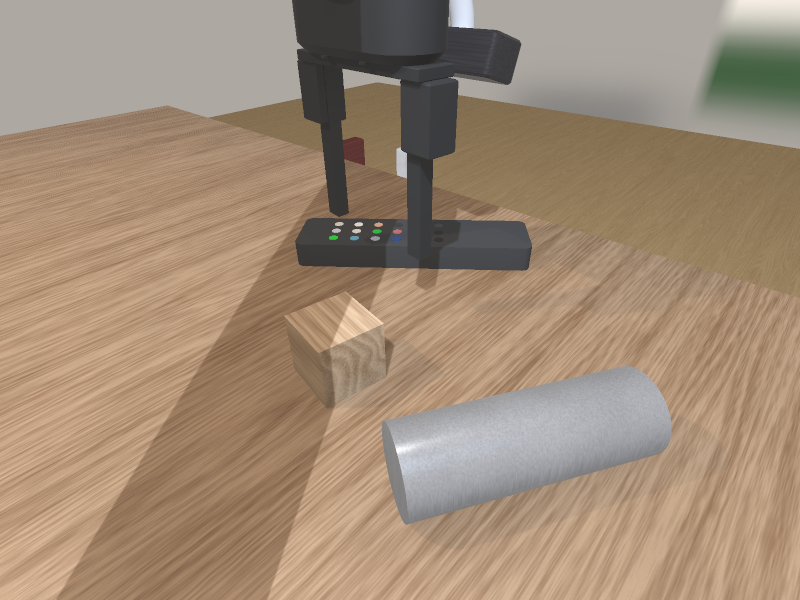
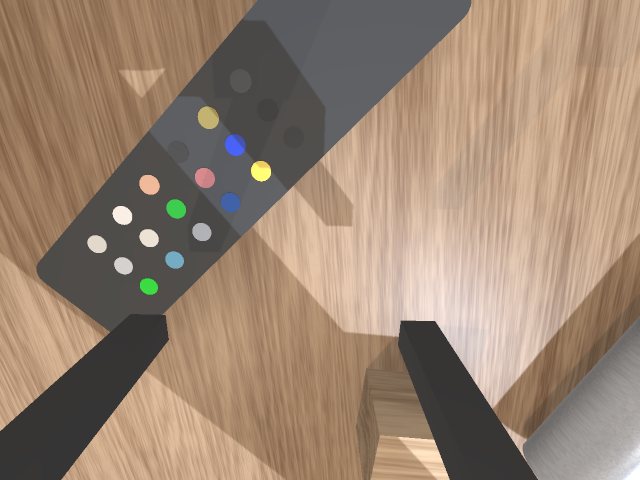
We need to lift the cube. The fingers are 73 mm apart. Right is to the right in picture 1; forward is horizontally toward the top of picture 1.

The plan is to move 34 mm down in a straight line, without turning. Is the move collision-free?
No
